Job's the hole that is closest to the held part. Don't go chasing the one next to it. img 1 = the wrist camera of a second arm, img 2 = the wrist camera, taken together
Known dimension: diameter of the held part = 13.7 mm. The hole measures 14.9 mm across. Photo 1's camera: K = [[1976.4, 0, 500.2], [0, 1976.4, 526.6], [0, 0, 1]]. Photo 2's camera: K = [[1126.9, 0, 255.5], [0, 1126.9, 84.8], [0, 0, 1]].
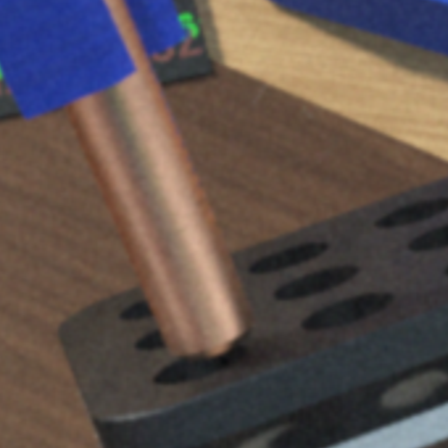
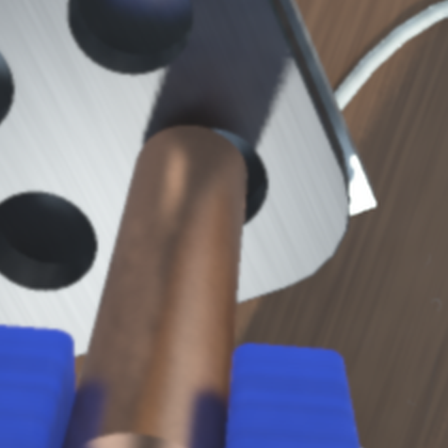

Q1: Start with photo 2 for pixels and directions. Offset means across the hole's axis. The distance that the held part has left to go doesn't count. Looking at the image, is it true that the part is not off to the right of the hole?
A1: Yes

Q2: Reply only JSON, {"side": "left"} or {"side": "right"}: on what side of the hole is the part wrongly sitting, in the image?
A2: {"side": "left"}

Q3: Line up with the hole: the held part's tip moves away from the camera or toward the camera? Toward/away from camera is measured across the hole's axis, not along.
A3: away

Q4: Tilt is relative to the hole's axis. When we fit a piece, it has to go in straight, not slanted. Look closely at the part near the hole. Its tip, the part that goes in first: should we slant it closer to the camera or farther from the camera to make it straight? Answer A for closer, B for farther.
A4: B

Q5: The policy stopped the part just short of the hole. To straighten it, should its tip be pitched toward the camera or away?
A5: Its tip should be pitched away from the camera.
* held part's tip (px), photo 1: [217, 345]
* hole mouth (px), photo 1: [200, 364]
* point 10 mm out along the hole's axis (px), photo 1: [178, 302]
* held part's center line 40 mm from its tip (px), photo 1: [109, 89]
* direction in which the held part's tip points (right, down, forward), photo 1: [0.33, 0.87, 0.36]
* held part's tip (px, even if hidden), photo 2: [191, 169]
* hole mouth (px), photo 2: [208, 182]
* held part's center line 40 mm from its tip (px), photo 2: [154, 394]
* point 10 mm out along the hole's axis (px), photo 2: [202, 223]
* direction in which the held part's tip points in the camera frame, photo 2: [0.03, -0.44, 0.90]
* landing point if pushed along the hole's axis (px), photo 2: [192, 162]
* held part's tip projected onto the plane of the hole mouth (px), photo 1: [220, 355]

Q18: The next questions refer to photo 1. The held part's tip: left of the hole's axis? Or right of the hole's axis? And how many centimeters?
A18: right, 0.3 cm

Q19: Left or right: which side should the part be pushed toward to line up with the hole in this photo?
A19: left
